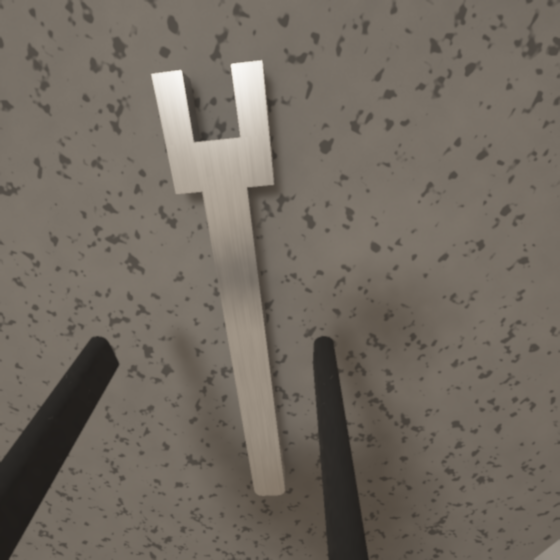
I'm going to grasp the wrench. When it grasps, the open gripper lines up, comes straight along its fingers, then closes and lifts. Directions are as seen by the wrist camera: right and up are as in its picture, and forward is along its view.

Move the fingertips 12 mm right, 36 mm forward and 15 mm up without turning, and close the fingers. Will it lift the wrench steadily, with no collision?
Yes.

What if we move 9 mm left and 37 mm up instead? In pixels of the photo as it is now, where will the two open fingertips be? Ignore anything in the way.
[93, 264] and [290, 262]

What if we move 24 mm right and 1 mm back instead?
[172, 351] and [372, 351]

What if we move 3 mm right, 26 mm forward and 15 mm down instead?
[150, 368] and [314, 368]
